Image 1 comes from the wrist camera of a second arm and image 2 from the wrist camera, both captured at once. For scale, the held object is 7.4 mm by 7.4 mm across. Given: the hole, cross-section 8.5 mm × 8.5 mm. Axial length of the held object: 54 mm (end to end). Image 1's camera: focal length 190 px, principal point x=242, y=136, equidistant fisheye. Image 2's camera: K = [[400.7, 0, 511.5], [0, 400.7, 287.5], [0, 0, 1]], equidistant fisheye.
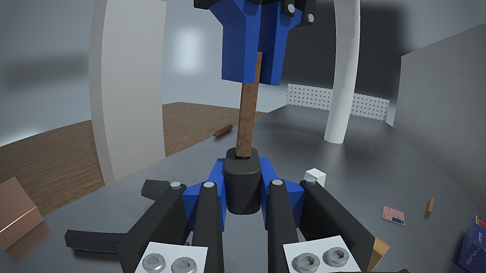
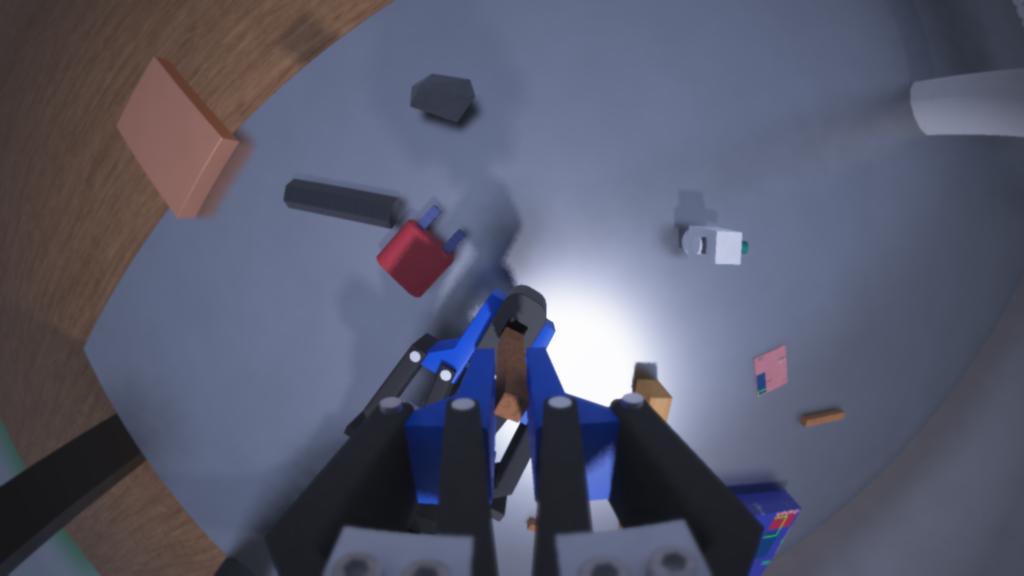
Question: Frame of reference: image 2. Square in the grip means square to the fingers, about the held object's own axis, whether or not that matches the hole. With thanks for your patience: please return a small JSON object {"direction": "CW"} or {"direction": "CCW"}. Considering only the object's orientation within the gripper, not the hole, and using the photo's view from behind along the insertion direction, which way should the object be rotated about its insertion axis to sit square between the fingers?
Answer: {"direction": "CCW"}
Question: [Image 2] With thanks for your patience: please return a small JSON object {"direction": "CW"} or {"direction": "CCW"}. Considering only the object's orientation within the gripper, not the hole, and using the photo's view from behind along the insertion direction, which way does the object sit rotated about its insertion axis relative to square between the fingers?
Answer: {"direction": "CW"}
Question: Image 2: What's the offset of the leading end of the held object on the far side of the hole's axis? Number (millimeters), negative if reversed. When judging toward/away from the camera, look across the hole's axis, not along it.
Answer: 3
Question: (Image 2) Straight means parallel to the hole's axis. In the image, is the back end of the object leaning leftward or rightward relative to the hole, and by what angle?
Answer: Rightward, 7°
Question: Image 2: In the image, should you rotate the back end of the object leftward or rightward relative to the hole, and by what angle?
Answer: Leftward, 7°
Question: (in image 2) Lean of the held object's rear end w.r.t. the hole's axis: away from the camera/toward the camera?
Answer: Away
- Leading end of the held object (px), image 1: x=242, y=153
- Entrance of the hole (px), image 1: x=242, y=155
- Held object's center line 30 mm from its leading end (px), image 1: x=248, y=99
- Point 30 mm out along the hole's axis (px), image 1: x=240, y=102
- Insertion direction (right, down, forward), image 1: [0.03, 0.95, 0.30]
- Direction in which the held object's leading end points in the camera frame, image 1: [-0.10, 0.94, 0.33]
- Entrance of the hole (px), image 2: x=514, y=330
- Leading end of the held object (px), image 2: x=510, y=338
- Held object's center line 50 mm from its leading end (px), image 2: x=511, y=401
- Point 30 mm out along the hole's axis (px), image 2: x=507, y=353
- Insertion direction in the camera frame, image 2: [0.08, -0.14, 0.99]
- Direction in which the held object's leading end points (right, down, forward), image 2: [-0.01, -0.22, 0.97]
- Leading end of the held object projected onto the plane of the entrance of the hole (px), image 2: x=511, y=337
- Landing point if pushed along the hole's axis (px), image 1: x=242, y=157
